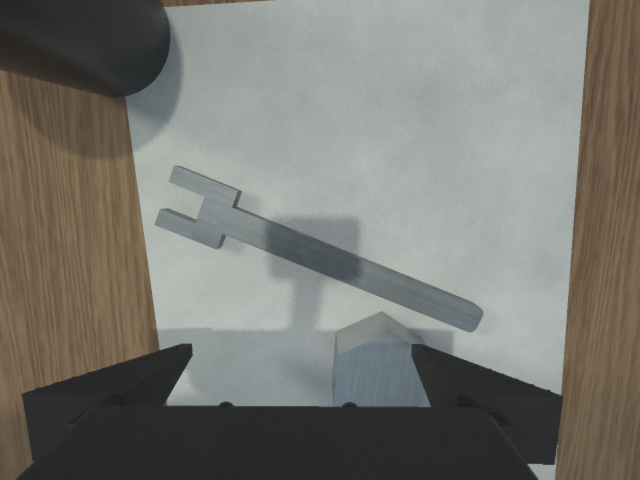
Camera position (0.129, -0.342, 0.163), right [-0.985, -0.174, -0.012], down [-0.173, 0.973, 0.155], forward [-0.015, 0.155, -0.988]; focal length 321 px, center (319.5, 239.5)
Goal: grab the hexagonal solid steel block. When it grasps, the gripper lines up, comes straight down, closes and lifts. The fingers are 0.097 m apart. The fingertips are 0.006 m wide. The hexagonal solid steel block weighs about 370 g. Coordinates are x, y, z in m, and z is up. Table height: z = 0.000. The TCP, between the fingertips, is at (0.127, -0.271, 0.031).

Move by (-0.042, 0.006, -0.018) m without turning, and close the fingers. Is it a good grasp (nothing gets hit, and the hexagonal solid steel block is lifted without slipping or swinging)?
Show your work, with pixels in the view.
Open fingertips: (286, 357) and (480, 358)
Their height above the table: 0.013 m
Way in: clear.
The fingers overlap it by 0.012 m from their tips.
Width at the pads: 0.047 m
Once gripped, the pads press on it head-on.
Weight: about 370 g
Center of mass: (380, 370), 0.007 m horizontally from the middle of where it's gripped
The pads can hold that.
Answer: Yes
